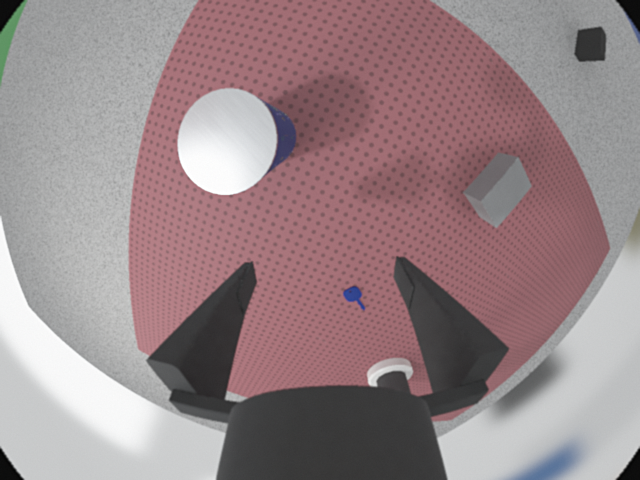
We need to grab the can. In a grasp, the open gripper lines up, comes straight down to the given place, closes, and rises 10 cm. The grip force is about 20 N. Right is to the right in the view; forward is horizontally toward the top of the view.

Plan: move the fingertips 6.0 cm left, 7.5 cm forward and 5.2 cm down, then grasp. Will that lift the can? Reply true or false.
true

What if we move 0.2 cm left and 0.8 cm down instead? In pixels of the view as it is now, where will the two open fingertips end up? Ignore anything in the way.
(255, 265) and (389, 260)

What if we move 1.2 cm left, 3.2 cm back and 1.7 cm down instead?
(251, 293) and (366, 291)

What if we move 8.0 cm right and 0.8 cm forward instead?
(381, 261) and (492, 253)

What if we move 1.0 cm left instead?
(241, 271) and (379, 267)

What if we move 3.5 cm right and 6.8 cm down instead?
(313, 230) and (409, 227)

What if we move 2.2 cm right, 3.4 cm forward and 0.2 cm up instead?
(285, 223) and (436, 219)

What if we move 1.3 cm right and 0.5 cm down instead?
(276, 267) and (409, 262)

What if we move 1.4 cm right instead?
(276, 272) and (413, 266)
